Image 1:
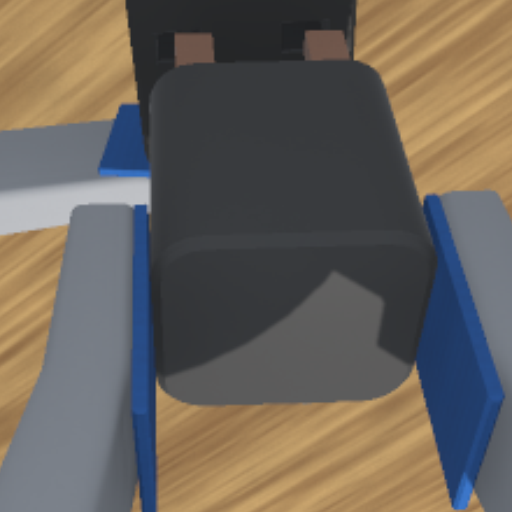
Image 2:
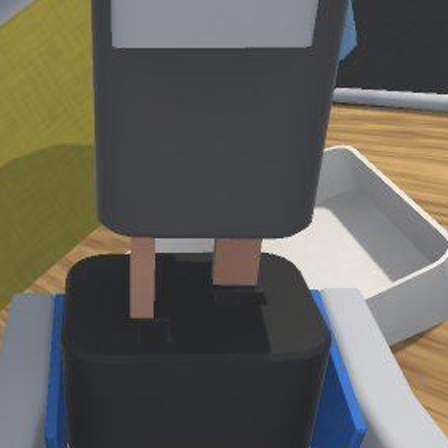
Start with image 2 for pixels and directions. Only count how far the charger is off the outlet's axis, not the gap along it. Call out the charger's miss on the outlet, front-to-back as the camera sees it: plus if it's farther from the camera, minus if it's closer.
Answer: +1.8 mm
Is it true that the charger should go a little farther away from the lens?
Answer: No
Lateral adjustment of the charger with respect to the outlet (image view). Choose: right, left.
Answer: Right
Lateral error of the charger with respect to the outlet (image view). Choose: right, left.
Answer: Left
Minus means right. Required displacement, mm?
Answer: -1.7 mm
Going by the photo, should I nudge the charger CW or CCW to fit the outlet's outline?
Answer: Nudge it 4° CCW.
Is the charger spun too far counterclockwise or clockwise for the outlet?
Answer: Clockwise
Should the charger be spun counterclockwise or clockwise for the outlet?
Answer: Counterclockwise
